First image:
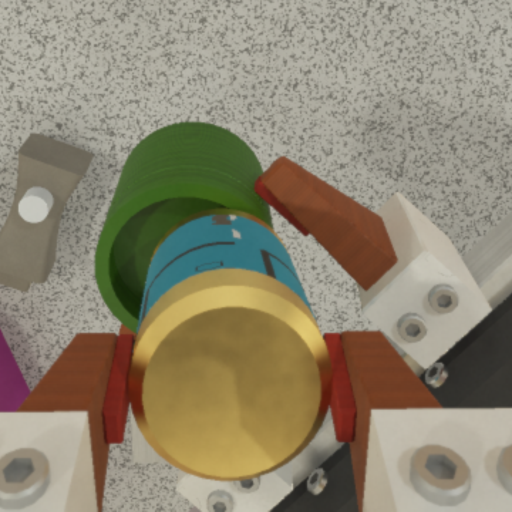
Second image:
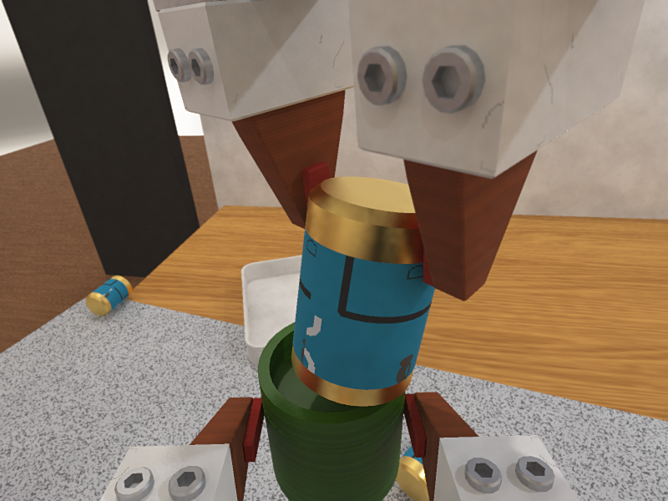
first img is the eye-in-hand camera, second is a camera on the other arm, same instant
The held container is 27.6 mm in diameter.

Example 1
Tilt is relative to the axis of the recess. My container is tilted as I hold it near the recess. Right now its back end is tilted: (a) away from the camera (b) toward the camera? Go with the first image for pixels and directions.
b
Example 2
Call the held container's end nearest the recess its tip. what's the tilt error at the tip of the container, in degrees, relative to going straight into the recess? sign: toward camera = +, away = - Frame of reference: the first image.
-11°
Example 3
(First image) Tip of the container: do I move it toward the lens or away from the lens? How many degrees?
Toward the lens, 11°
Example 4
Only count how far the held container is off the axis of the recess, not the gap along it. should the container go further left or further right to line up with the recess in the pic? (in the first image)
further left
